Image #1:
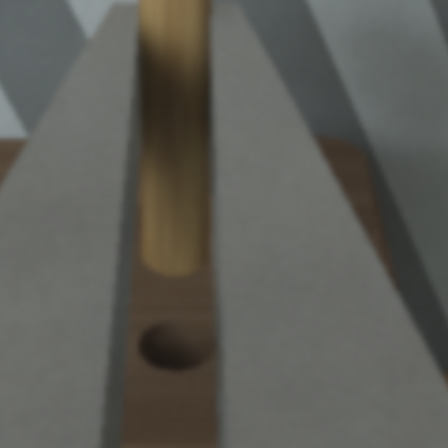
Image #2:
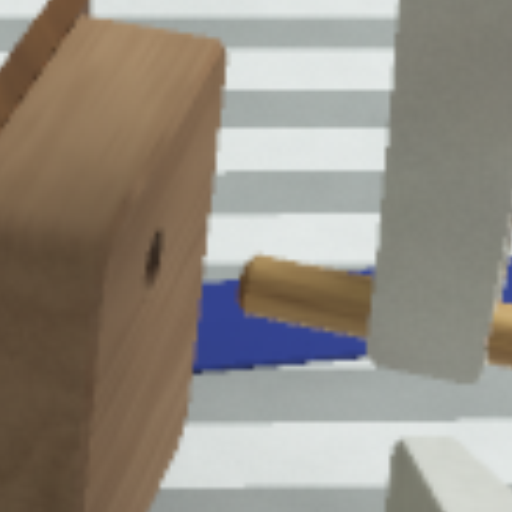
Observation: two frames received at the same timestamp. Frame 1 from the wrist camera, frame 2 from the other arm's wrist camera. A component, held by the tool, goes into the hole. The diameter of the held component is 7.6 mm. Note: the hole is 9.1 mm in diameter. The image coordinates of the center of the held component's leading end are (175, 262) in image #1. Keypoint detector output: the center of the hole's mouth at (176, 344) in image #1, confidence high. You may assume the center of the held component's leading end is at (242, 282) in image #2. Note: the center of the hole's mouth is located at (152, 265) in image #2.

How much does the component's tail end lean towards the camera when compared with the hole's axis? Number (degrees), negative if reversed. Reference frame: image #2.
0
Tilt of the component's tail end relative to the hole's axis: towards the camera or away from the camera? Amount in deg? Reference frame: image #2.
0°
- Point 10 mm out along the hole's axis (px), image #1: (176, 273)
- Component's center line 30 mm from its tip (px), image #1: (175, 22)
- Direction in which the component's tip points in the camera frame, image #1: [-0.02, 0.92, 0.39]
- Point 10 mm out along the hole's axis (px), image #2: (230, 280)
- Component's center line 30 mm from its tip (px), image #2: (483, 330)
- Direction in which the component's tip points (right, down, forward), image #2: [-0.94, -0.20, 0.27]
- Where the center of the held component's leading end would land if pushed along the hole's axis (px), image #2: (152, 264)
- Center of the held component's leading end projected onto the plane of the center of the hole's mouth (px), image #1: (176, 345)
